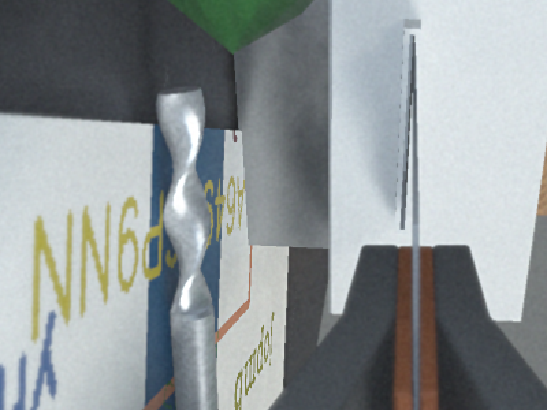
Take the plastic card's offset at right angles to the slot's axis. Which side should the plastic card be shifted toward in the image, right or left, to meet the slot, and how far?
Left, 2 mm
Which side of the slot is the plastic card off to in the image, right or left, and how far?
Right, 2 mm
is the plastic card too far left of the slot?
no
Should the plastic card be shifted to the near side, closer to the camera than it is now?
Yes
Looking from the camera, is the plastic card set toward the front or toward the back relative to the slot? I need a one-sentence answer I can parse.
It is set toward the back.
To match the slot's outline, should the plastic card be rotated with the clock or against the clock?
with
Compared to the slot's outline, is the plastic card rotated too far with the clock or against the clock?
against
